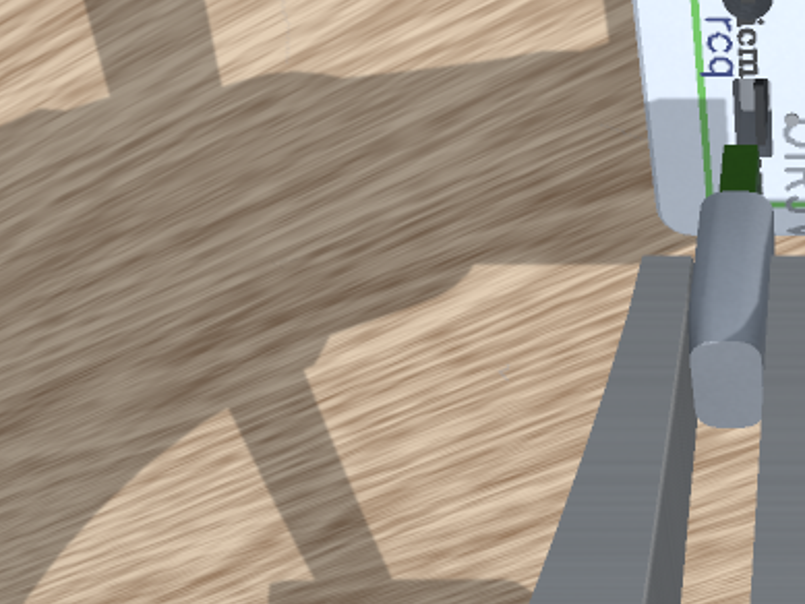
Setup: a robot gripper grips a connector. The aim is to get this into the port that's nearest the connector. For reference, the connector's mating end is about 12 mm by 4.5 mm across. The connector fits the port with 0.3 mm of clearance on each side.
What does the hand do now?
Move the connector 0.6 mm right and 0.9 mm to the near side. Then push it straight in.
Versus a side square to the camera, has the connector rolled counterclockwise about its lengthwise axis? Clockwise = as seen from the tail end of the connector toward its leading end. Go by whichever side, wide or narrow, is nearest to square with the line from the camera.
Yes
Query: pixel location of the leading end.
(743, 182)
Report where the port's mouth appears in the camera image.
(753, 119)
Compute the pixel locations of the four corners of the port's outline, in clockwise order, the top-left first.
(732, 78), (770, 78), (773, 157), (736, 157)
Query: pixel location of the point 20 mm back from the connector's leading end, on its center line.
(735, 281)
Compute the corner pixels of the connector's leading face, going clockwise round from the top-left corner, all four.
(723, 143), (758, 143), (762, 219), (728, 219)
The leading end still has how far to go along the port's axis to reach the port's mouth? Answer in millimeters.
13.7 mm
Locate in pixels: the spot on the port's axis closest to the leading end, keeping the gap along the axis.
(748, 177)
